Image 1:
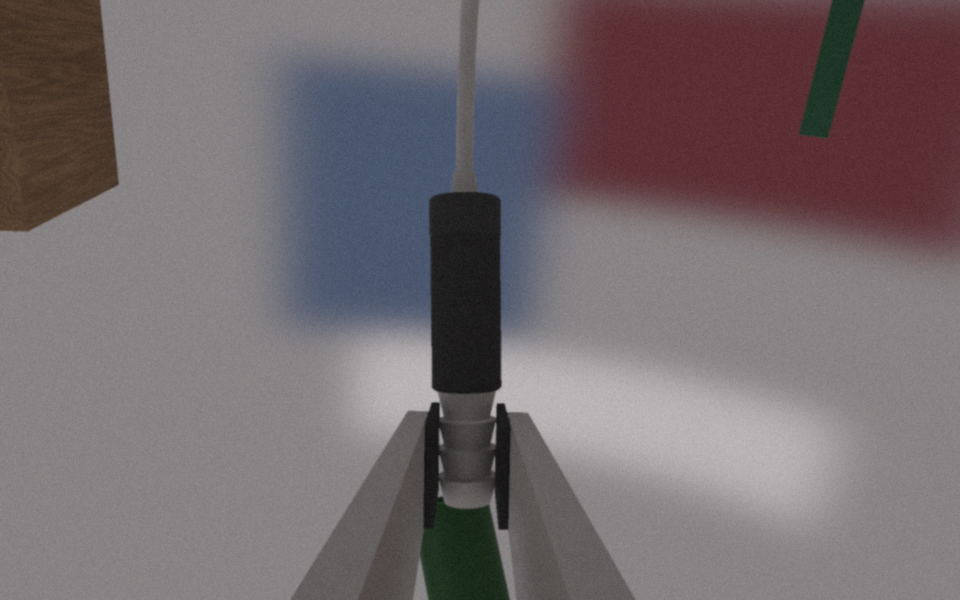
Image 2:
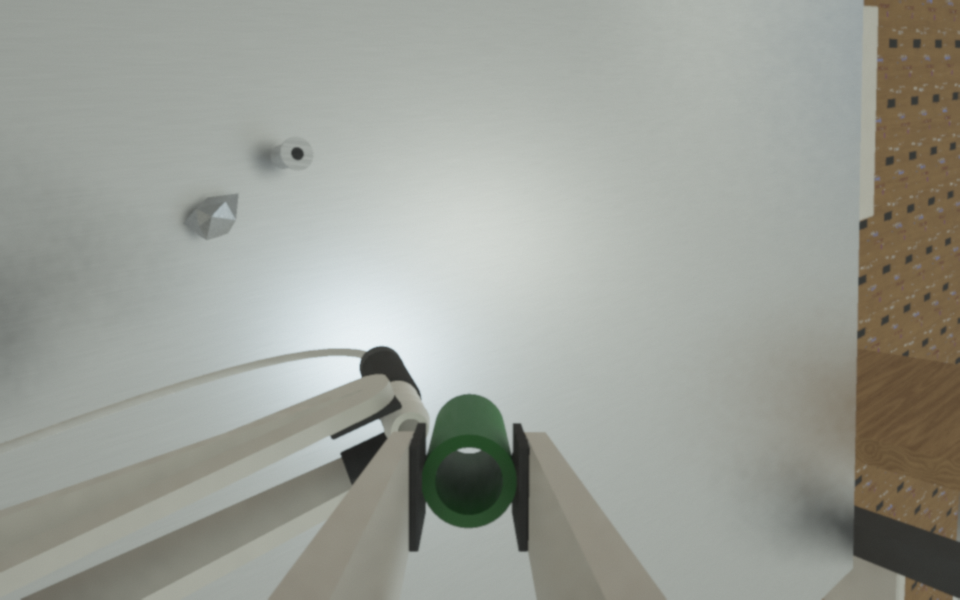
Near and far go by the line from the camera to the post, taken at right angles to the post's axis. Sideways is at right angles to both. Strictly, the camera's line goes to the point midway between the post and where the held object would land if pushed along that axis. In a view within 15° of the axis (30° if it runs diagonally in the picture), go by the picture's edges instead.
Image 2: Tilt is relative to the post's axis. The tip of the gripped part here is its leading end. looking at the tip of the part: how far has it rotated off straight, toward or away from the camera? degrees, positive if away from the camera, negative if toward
+14°
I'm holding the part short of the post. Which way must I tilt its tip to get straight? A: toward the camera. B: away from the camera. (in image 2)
A
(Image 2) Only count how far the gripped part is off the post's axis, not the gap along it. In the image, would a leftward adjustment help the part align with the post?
Yes
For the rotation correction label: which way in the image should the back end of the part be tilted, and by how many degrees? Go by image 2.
Right, 9°
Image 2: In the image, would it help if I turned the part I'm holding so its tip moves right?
No
